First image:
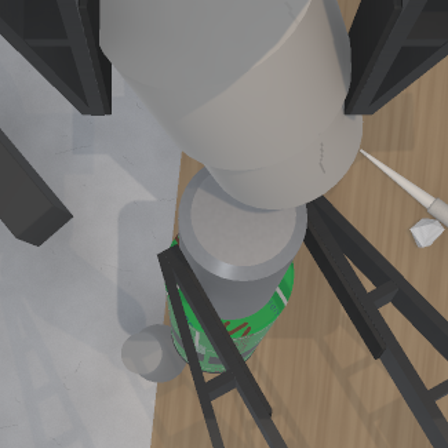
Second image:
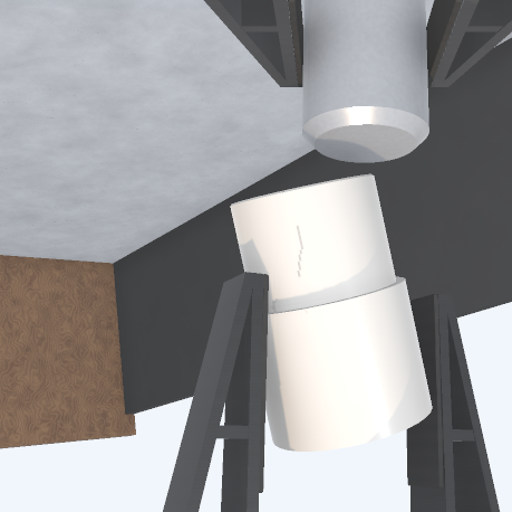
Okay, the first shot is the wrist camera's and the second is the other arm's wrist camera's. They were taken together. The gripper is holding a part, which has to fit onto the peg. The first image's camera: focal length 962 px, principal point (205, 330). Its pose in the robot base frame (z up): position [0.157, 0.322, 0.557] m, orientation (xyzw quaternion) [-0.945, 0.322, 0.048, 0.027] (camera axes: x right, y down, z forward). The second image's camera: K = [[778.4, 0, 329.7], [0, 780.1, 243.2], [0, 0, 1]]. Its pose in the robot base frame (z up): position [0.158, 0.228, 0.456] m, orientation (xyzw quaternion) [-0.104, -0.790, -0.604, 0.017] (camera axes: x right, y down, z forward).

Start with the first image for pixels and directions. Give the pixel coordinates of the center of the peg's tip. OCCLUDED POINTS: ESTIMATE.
(243, 214)
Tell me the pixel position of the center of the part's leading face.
(282, 134)
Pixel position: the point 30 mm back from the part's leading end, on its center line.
(225, 28)
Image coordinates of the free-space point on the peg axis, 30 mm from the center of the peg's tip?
(257, 157)
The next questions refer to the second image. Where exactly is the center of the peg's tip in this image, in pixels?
(365, 144)
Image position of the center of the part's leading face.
(302, 189)
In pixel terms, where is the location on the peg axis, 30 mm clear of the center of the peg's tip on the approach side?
(366, 331)
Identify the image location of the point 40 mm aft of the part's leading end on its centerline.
(352, 420)
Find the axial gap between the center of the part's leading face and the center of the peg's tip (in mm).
5.3 mm
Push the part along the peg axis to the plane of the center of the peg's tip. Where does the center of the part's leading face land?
(302, 159)
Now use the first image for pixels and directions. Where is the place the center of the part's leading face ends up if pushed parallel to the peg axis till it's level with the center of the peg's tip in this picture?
(279, 145)
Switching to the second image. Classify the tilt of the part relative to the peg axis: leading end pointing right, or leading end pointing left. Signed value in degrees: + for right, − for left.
-12
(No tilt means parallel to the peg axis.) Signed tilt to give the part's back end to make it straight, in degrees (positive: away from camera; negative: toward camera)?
-17°
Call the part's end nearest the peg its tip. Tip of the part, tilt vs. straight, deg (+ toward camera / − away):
17°
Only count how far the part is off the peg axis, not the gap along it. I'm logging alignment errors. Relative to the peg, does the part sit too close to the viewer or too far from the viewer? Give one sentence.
It sits too far from the viewer.
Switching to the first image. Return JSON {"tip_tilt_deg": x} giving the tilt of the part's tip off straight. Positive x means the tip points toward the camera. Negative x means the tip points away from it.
{"tip_tilt_deg": 3}
